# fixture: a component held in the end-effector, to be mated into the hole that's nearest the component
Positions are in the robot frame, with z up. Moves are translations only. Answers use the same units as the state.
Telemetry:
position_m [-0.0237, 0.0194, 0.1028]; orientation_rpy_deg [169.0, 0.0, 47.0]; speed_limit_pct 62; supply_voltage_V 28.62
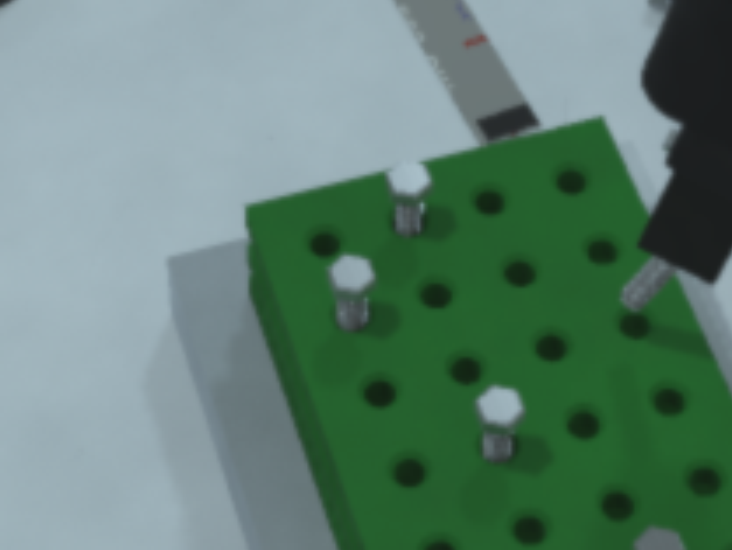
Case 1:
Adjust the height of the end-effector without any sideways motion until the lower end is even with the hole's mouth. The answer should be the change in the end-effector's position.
[0.0000, 0.0000, -0.0123]
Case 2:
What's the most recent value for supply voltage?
28.62 V
